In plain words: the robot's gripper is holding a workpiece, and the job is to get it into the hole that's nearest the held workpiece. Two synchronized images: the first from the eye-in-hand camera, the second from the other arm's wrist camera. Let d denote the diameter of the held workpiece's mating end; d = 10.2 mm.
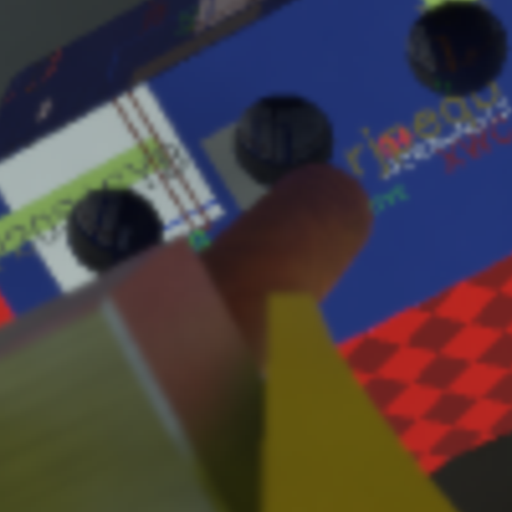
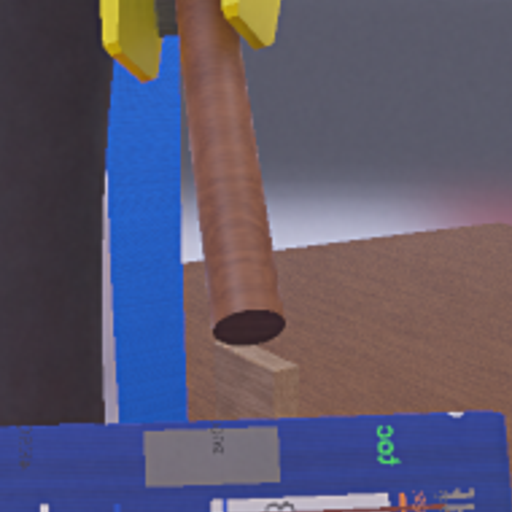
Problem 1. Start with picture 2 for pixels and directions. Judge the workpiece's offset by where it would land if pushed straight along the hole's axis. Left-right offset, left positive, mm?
-2.1 mm
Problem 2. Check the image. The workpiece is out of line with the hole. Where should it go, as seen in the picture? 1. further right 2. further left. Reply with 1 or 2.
2
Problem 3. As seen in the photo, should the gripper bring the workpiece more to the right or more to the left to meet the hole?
It should bring it more to the left.
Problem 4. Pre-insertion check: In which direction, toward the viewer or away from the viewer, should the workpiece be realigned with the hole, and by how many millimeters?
Away from the viewer, 3.4 mm
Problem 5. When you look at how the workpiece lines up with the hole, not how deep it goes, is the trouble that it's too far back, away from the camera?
No
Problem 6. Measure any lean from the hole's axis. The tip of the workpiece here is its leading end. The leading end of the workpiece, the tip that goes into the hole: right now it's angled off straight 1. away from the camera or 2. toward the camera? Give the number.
2
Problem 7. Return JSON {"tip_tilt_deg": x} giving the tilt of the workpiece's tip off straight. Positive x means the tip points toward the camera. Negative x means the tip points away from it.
{"tip_tilt_deg": 13}
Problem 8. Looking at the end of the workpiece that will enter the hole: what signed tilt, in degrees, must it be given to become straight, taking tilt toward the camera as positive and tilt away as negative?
-13°
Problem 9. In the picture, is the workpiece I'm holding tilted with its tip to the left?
No
